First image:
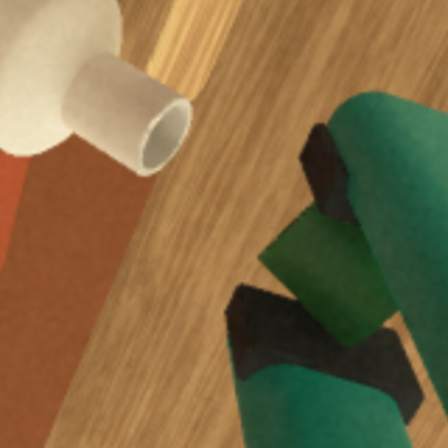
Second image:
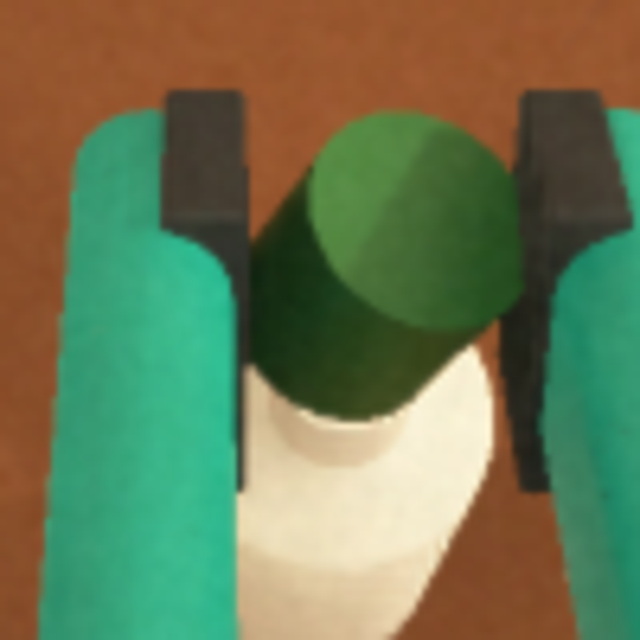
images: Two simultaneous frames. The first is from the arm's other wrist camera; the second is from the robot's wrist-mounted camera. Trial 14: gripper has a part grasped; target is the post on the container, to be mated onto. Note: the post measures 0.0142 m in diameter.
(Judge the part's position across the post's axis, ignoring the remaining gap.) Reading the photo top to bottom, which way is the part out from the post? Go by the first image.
Toward the top
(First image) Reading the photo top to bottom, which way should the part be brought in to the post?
Toward the bottom
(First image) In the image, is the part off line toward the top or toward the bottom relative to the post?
Toward the top
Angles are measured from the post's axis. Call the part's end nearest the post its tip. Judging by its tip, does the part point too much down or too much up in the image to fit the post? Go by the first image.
up
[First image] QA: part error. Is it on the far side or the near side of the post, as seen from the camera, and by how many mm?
Near side, 4.4 mm
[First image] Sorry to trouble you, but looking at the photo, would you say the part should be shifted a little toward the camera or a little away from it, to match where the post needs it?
away
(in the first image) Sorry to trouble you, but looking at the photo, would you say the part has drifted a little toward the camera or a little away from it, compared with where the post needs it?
toward
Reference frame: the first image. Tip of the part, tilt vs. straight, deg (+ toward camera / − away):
17°
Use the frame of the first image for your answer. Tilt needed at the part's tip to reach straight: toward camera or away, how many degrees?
Away, 17°
